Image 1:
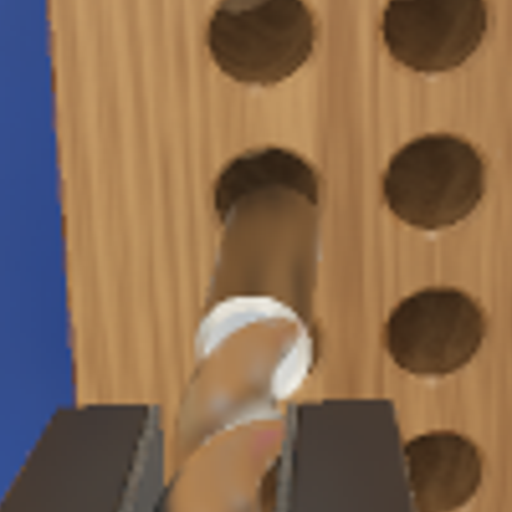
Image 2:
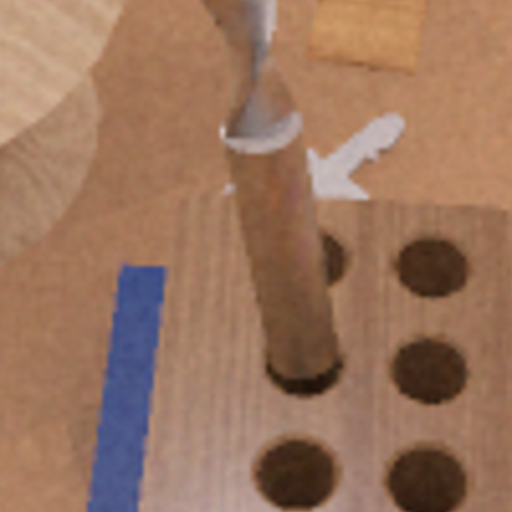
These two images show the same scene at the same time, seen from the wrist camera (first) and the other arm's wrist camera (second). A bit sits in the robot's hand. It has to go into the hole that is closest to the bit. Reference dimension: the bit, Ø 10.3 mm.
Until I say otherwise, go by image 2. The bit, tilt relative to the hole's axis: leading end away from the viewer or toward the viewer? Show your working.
If it were straight, the bit would be seen about 32° from end-on
It's seen about 44° from end-on
Its rear end leans 44 - 32 = 12° away from the viewer, so its leading end points toward the viewer
Final answer: Toward

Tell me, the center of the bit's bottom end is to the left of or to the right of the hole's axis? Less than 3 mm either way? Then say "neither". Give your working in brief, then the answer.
Leading end at (304, 357), hole at (304, 360)
Gap along the axis ≈ 3.9 mm
Pushed straight in, it lands at (304, 370)
Its miss has a component of 0.6 px to the right
Scale that way ≈ 6.78 px/mm
Offset = 0.6 / 6.78 = 0.1 mm
Final answer: neither

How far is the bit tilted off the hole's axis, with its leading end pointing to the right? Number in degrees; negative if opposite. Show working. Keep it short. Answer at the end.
Leading end at (304, 357)
50 mm back along its center line: (252, 77)
If it were straight, that would be at (315, 134)
The difference has a component of 67.0 px to the left
At about 8.34 px/mm, that's 67.0 / 8.34 = 8.0 mm
Its rear end leans asin(8.0 / 50) = 9° that way, so its leading end points to the right
Final answer: 9

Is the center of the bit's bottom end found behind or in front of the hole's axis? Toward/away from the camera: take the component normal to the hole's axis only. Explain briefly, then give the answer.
Image 2: leading end at (304, 357), hole at (304, 360)
Image 1: leading end at (273, 229), hole at (267, 199)
Let g be the gap along the axis, d the offset away from image 2's camera, and s the offset to the right in image 2
s ≈ 0.1 mm
In image 2 it looks 0.5 mm out along the axis: 0.52 g + 0.85 d = 0.5
In image 1 it looks 3.2 mm out along the axis: 0.43 g - 0.88 d + 0.2 s = 3.2
Solving: g = 3.8 mm, d = -1.7 mm
Final answer: In front
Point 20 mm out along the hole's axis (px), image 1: (292, 282)
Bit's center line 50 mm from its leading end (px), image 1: (247, 378)
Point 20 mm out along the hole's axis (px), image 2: (307, 284)
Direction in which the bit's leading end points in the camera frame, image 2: [0.13, 0.64, 0.75]
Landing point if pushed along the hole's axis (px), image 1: (268, 214)

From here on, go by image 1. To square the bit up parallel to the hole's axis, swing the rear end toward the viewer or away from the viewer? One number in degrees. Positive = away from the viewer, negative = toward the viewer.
13
